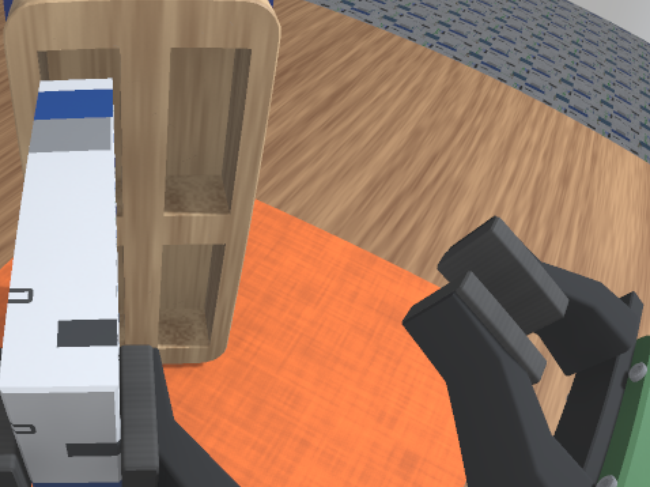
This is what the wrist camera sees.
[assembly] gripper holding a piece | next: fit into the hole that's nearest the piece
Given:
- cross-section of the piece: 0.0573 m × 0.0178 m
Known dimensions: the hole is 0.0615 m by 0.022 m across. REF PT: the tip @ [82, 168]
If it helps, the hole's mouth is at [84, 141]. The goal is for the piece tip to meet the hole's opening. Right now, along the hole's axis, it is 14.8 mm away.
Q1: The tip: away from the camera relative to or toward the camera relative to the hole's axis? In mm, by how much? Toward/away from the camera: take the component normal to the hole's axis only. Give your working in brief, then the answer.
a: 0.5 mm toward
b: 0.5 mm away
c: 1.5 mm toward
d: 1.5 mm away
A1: Tip at [82, 168], hole at [84, 141]
Gap along the axis ≈ 14.8 mm
Pushed straight in, it lands at [84, 137]
Its miss has a component of 4.0 px toward the camera
Scale that way ≈ 2.75 px/mm
Offset = 4.0 / 2.75 = 1.5 mm
Final answer: c
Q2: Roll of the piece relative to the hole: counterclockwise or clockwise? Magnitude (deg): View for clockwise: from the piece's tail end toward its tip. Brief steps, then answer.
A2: Across its tip, its midline runs from [52, 169] to [112, 167]
Matched to the hole, that would run from [52, 169] to [112, 167]
So it's rolled about 0°
Final answer: 0°
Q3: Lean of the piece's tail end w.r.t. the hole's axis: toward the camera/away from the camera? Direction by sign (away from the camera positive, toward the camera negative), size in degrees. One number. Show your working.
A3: If it were straight, the piece would be seen about 38° from end-on
It's seen about 38° from end-on
Its tail end leans 38 - 38 = 0°
Final answer: 0
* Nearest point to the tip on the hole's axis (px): [82, 172]
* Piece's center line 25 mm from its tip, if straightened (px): [79, 230]
